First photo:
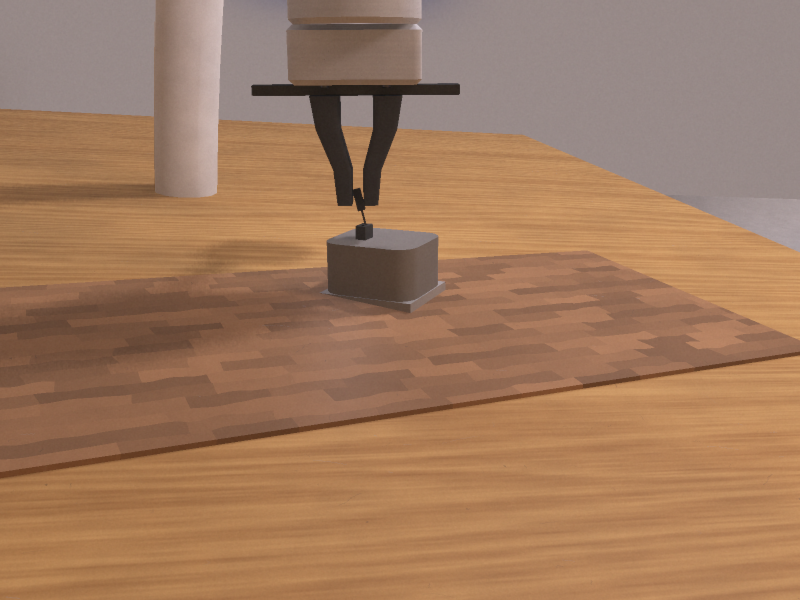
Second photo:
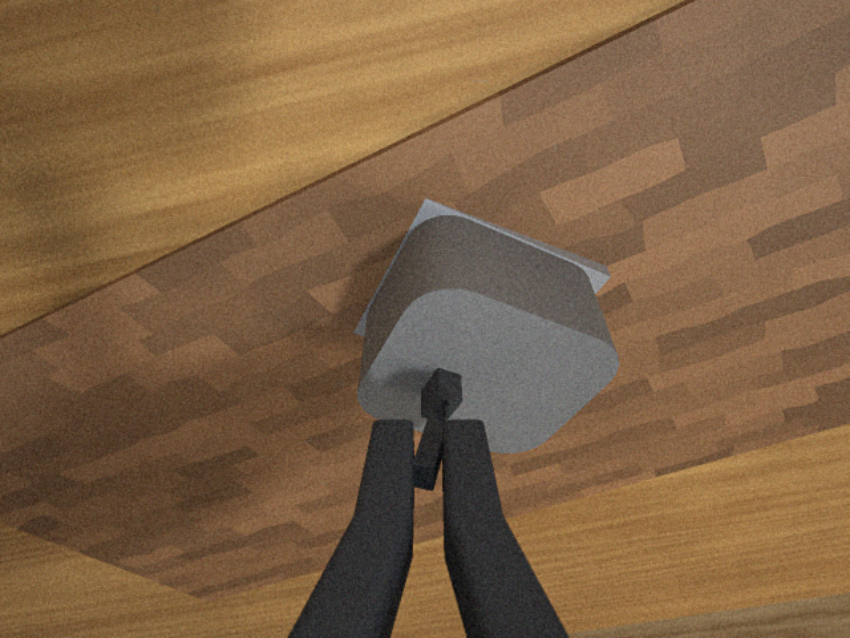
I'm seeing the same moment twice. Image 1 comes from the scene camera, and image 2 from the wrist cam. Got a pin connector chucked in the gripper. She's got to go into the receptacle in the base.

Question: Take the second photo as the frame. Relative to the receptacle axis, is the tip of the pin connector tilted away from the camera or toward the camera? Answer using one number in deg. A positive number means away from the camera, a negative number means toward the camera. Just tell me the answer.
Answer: 8

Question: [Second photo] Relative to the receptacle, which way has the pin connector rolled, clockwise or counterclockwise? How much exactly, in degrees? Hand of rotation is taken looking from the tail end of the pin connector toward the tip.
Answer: Counterclockwise, 26 deg

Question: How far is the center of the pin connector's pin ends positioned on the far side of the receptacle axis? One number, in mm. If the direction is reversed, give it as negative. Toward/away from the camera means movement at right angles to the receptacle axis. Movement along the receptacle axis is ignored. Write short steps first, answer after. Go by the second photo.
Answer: The second photo: tip at (444, 407), receptacle at (441, 408)
The first photo: tip at (365, 223), receptacle at (364, 224)
Let g be the gap along the axis, d the offset away from the second photo's camera, and s the offset to the right in the second photo
s ≈ 0.7 mm
In the second photo it looks -0.4 mm out along the axis: 0.8 g + 0.61 d = -0.4
In the first photo it looks 0.8 mm out along the axis: 0.98 g - 0.19 d = 0.8
Solving: g = 0.5 mm, d = -1.4 mm
=> -1.4

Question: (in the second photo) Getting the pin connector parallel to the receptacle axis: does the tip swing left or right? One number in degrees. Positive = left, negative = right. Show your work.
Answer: Tip at (444, 407)
20 mm back along its center line: (424, 474)
If it were straight, that would be at (446, 483)
The difference has a component of 22.2 px left
At about 4.74 px/mm, that's 22.2 / 4.74 = 4.7 mm
Its tail end leans asin(4.7 / 20) = 14° that way, so its tip points right
=> 14
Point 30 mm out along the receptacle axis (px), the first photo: (363, 173)
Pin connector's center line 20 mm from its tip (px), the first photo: (356, 190)
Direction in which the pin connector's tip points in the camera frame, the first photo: [0.25, 0.96, 0.16]
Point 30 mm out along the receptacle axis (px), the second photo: (444, 530)
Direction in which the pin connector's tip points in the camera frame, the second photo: [0.24, -0.54, 0.81]
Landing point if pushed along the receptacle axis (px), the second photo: (444, 405)
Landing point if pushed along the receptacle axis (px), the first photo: (365, 224)
